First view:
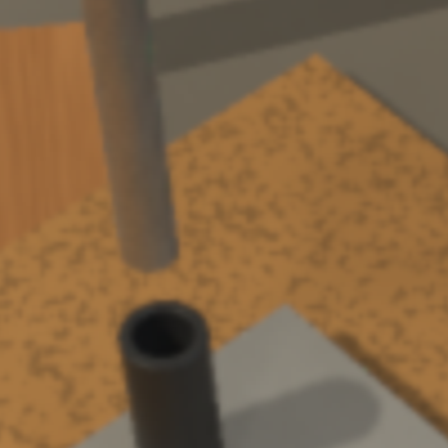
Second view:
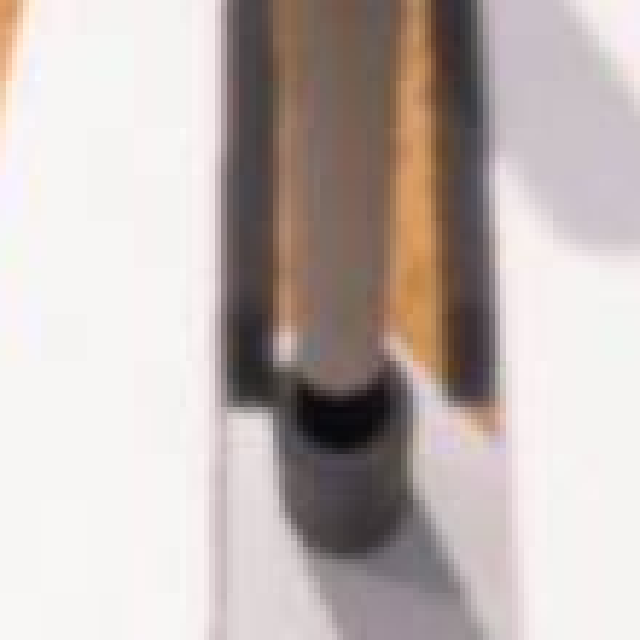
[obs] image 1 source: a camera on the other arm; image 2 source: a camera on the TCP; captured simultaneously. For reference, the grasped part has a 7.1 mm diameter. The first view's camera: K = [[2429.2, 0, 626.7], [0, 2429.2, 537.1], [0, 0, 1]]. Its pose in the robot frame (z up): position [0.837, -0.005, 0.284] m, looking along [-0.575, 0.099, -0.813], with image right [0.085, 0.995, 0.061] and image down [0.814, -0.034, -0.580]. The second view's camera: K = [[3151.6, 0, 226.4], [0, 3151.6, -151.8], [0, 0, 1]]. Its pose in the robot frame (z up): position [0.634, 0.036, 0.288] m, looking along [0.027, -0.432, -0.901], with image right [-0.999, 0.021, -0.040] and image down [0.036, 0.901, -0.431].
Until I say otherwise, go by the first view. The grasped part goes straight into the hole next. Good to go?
Yes. It's lined up and straight, so guide it straight in.
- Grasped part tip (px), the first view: (149, 251)
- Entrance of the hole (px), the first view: (163, 332)
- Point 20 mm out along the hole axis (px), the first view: (147, 224)
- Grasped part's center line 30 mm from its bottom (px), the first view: (123, 67)
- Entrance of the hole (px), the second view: (342, 404)
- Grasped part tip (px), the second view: (338, 345)
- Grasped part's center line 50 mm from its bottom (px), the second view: (342, 105)
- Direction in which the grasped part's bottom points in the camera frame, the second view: [0.03, 0.43, 0.90]
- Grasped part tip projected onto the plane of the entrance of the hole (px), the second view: (340, 402)
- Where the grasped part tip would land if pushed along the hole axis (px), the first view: (161, 333)
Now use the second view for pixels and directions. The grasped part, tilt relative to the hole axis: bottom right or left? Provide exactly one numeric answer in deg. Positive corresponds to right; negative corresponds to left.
-1
